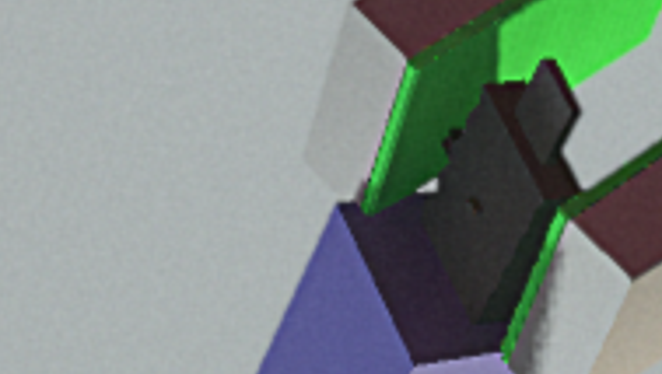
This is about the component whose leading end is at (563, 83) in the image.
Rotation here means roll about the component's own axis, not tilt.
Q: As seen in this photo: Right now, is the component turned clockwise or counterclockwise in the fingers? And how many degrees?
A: 21° clockwise
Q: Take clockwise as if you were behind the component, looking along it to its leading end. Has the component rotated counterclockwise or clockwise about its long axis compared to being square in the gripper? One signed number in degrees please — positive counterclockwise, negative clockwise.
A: +21
